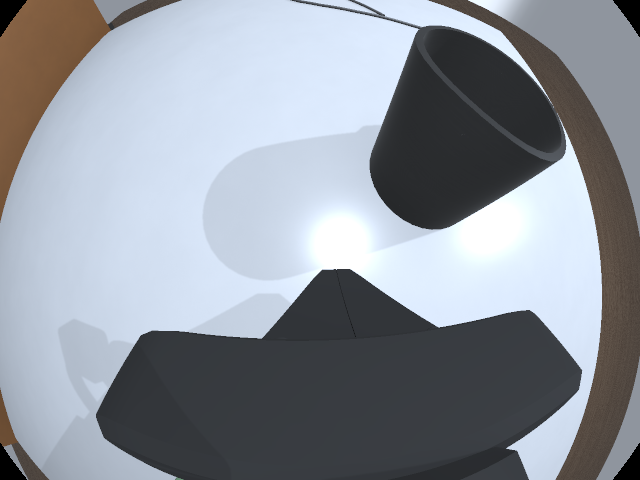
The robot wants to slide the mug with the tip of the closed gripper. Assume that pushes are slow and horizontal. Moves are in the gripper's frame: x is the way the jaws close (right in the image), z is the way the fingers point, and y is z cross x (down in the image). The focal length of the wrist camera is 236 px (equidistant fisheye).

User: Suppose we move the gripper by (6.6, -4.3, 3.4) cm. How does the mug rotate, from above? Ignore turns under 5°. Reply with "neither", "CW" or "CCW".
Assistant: CCW
